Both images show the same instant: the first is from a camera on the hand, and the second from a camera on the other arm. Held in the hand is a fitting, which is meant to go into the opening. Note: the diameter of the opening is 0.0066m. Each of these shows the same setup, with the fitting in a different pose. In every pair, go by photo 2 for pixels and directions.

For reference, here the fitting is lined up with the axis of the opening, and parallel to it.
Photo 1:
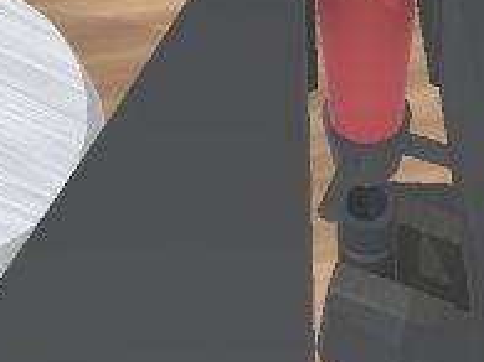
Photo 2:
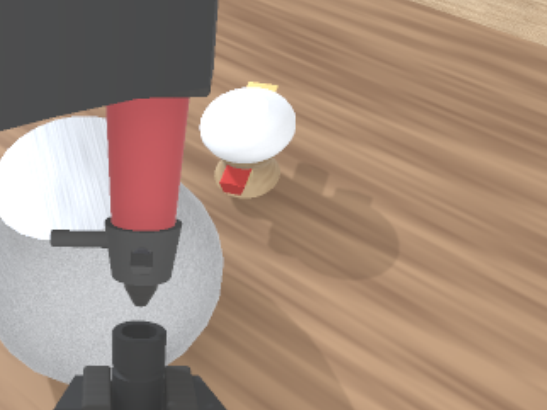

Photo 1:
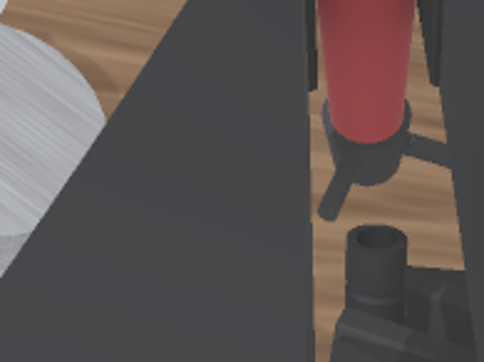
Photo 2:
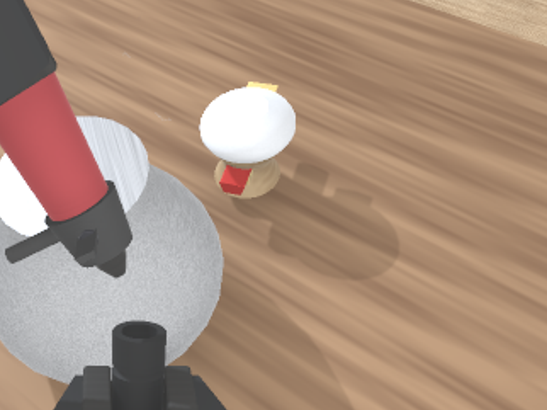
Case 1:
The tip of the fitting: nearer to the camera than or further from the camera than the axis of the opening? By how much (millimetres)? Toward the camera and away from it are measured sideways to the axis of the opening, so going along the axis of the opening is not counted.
Further, 0.6 mm
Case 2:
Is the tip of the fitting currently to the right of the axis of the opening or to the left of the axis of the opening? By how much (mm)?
Left, 3.8 mm
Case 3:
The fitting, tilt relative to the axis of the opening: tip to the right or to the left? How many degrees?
Right, 28°
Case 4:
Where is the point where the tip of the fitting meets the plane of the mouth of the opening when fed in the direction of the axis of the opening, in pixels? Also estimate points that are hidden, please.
x=118, y=329

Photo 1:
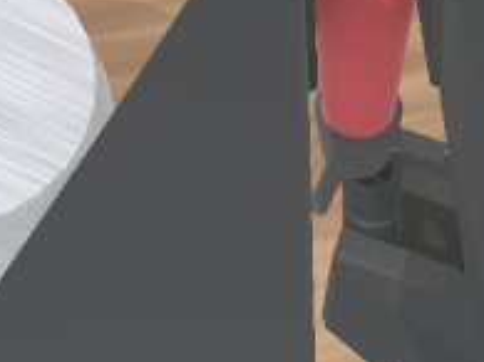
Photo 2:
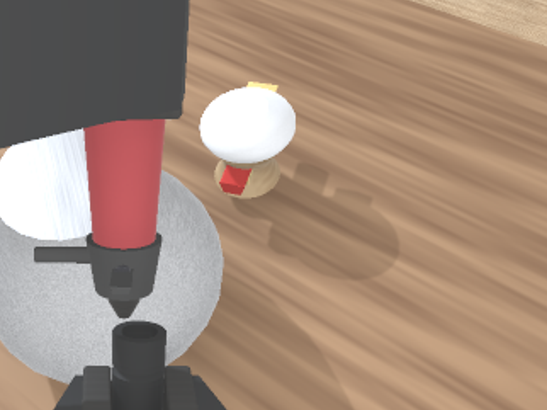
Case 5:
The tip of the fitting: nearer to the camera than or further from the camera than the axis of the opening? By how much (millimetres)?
Further, 1.9 mm
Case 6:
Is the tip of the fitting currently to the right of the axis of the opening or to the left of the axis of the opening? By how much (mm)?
Left, 2.9 mm
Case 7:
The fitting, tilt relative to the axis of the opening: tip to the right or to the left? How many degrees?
Right, 1°
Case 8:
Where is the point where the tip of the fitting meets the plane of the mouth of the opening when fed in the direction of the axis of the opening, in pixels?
x=123, y=326

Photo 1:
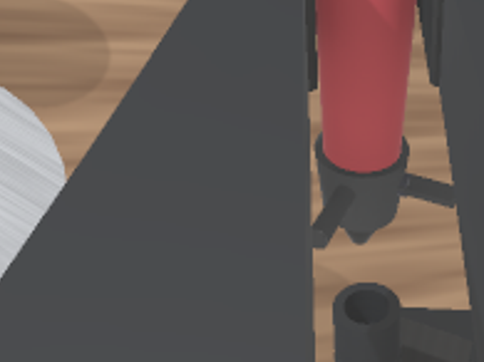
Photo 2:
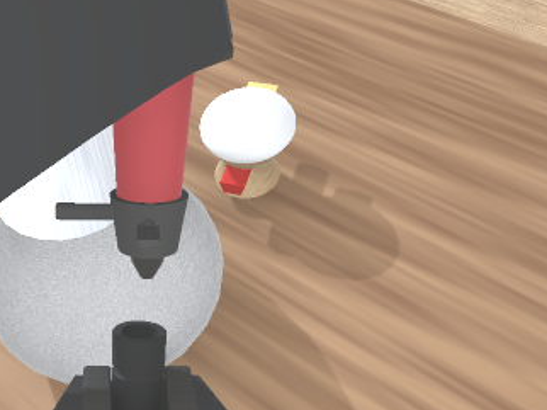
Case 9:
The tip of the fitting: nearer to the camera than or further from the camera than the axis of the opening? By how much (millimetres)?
Further, 1.2 mm
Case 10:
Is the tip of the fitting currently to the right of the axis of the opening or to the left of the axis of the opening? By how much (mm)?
Right, 1.0 mm
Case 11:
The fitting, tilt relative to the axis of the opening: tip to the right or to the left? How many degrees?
Right, 1°
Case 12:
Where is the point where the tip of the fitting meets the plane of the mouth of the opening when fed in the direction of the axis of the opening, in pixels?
x=145, y=328

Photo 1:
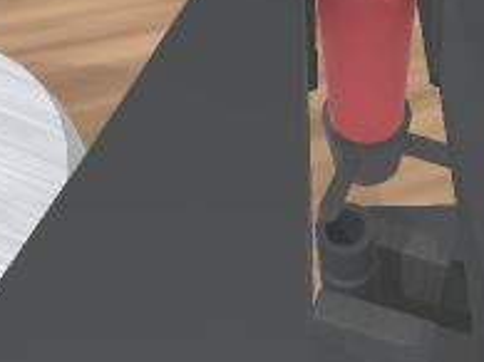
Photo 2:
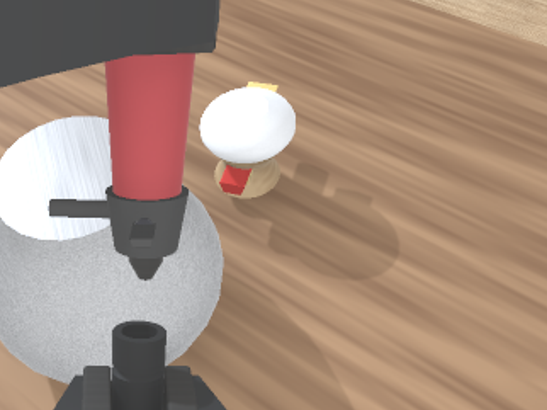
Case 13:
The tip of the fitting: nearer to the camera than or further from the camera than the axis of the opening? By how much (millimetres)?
Nearer, 4.0 mm
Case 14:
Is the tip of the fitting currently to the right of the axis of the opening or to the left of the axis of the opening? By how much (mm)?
Right, 0.7 mm
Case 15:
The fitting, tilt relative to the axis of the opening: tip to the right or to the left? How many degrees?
Right, 1°
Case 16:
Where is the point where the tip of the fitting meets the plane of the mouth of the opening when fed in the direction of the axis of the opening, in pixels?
x=143, y=340

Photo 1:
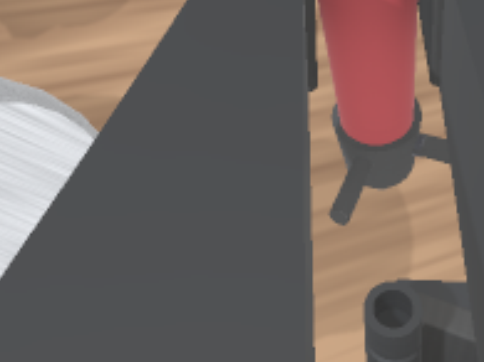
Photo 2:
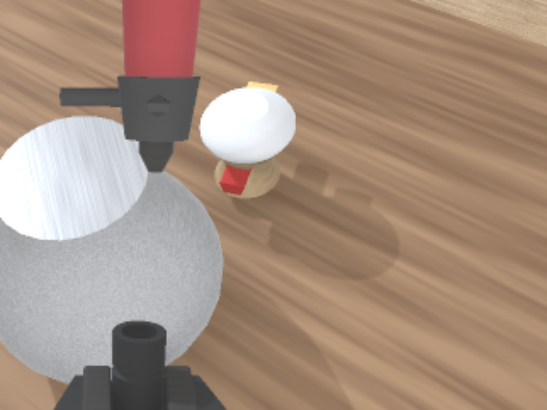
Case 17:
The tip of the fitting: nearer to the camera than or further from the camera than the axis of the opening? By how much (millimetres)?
Further, 2.1 mm
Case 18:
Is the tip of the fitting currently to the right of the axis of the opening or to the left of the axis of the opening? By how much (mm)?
Right, 1.7 mm
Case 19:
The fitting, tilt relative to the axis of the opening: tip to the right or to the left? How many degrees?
0°
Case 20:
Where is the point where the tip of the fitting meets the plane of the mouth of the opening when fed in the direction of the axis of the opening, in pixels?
x=149, y=326
